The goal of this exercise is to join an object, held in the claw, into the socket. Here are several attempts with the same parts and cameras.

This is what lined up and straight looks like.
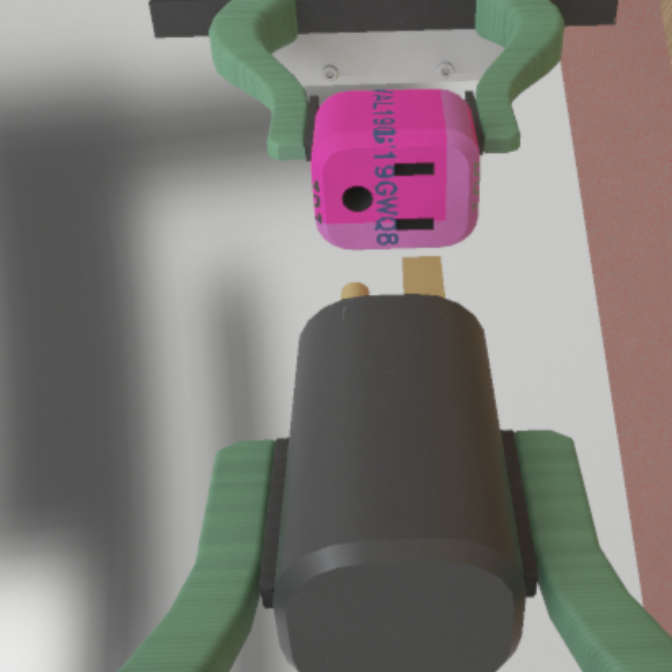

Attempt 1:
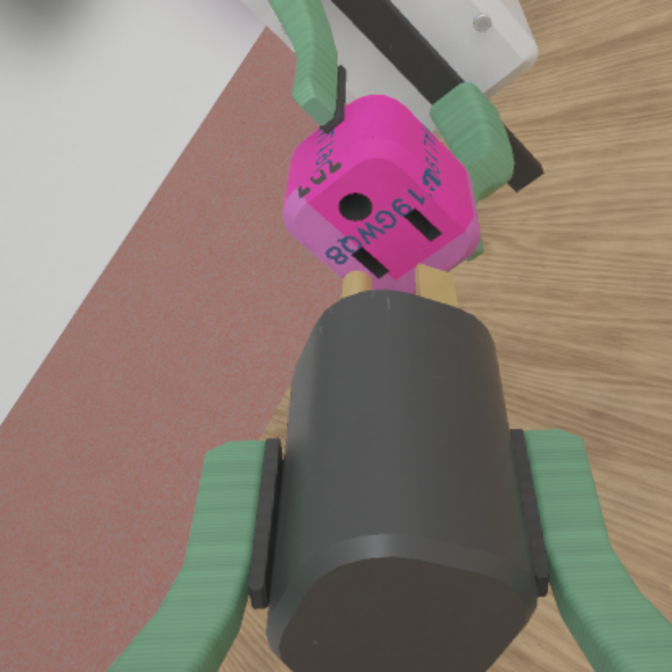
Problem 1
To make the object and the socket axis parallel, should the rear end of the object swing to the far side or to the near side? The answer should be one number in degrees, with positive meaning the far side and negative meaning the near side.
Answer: 0
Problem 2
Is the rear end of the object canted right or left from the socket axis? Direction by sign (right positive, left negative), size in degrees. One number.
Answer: 0
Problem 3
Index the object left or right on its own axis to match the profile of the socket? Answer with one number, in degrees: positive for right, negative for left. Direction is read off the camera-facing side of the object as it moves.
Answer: 27
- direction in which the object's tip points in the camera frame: [-0.04, -0.55, 0.83]
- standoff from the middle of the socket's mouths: 15 mm

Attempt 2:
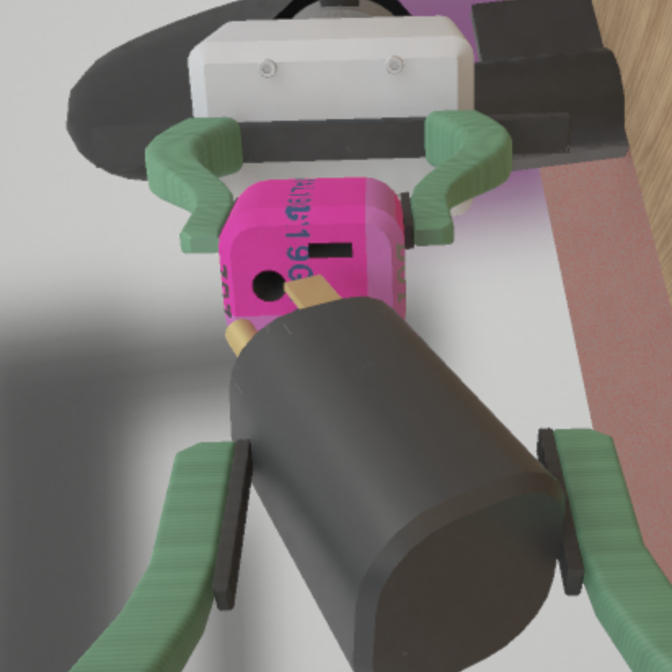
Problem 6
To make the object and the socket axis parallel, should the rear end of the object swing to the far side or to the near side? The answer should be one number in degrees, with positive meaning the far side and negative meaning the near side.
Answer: -2
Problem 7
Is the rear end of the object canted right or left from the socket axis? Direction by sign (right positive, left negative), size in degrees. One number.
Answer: 29
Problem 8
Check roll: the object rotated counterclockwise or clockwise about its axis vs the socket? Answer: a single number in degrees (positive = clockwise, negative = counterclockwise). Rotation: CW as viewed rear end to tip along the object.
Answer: 2
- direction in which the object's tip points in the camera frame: [-0.49, -0.41, 0.77]
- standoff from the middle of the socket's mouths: 11 mm

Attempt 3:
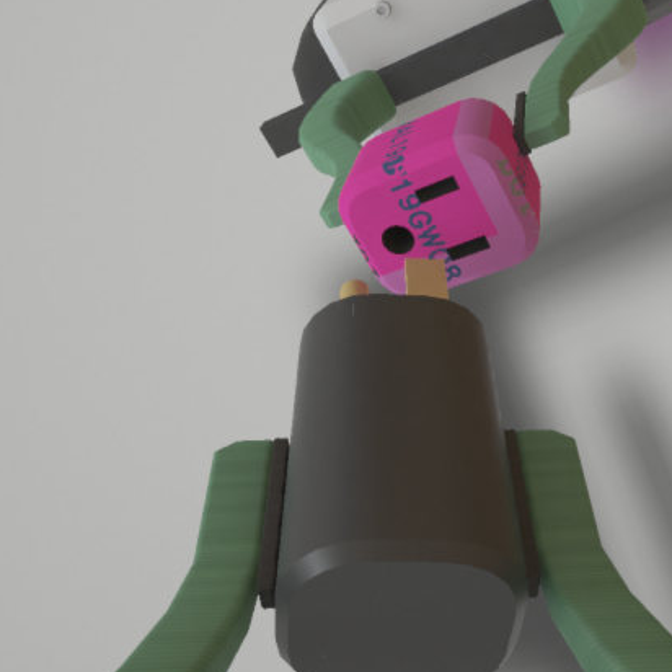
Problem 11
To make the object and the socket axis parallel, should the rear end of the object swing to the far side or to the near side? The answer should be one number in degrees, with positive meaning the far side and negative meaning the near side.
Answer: -3
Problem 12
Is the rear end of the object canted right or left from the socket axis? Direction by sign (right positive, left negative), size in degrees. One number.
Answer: 12
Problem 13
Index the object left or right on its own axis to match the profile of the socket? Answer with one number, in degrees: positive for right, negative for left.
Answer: -32
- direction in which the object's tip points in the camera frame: [-0.04, -0.55, 0.83]
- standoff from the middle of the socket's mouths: 14 mm

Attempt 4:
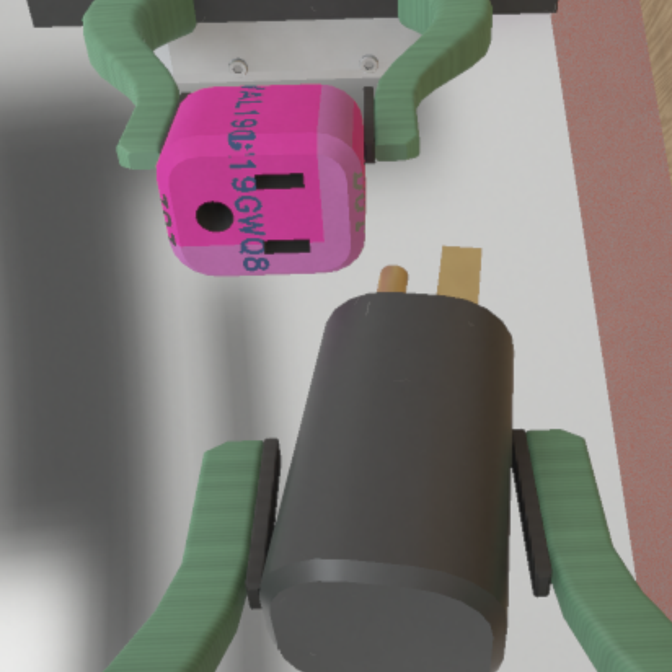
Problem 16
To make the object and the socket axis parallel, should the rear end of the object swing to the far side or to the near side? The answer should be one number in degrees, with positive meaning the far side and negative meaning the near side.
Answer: -6
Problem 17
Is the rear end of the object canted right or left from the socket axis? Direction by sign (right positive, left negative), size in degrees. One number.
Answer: -8
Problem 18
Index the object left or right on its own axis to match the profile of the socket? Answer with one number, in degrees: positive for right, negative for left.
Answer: 0
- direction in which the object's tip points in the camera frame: [0.11, -0.63, 0.77]
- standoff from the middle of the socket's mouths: 4 mm

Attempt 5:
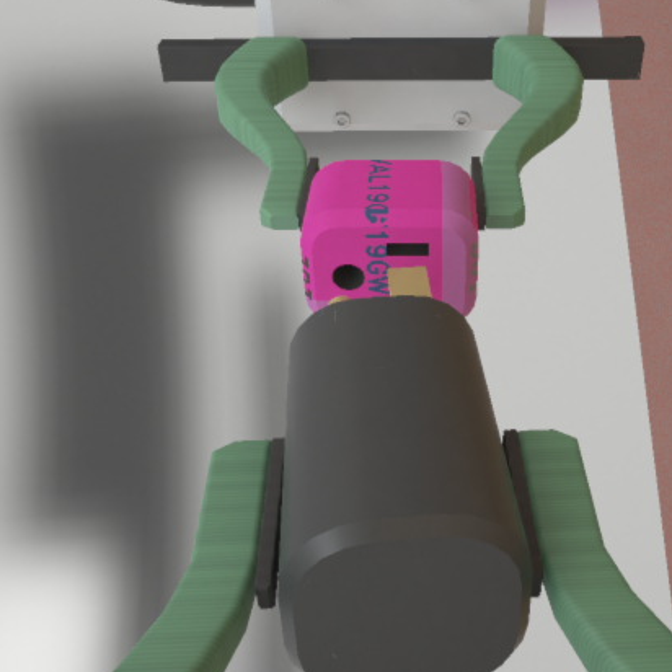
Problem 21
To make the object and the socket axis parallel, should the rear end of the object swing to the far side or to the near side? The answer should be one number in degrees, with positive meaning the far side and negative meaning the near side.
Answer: 5
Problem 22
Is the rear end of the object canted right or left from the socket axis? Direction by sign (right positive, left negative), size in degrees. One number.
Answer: 6
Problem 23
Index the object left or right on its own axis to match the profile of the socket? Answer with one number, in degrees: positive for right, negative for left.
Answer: 0
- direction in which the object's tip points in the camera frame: [-0.09, -0.48, 0.87]
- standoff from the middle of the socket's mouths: 13 mm

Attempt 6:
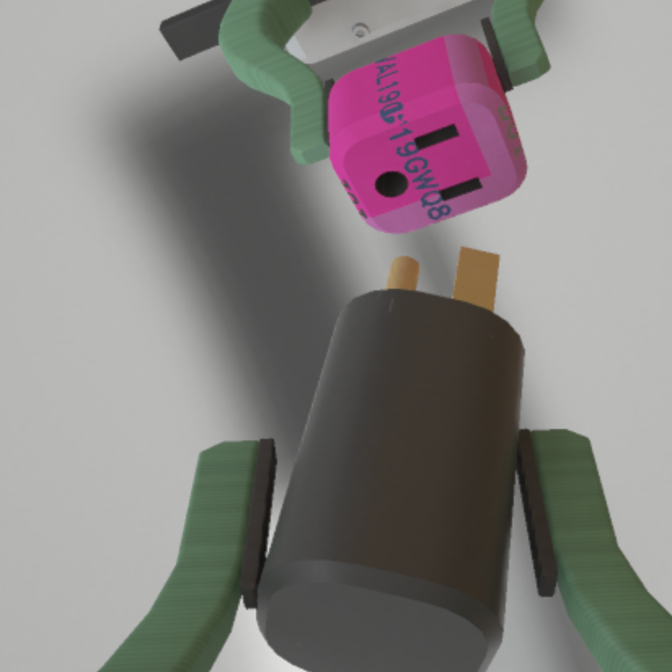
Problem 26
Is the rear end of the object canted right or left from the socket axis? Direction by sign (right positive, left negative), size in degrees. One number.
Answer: -14
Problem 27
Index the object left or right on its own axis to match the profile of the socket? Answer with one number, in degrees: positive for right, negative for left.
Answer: -30
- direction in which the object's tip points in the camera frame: [0.16, -0.65, 0.75]
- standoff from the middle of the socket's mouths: 21 mm

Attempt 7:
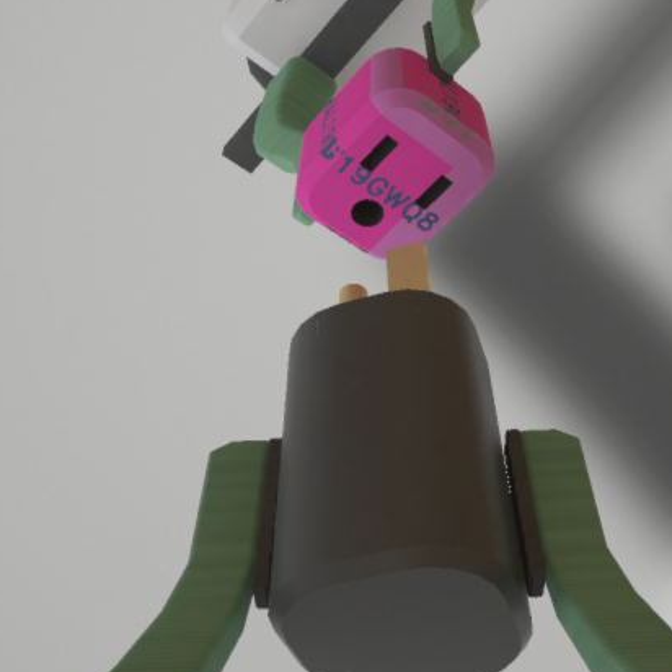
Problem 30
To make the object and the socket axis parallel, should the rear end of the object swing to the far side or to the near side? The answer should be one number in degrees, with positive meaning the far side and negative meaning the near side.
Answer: -2
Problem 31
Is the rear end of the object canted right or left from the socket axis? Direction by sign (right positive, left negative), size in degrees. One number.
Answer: 1
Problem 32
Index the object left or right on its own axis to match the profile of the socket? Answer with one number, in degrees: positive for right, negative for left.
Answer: -33
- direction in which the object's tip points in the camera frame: [-0.05, -0.59, 0.81]
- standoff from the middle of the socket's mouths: 18 mm
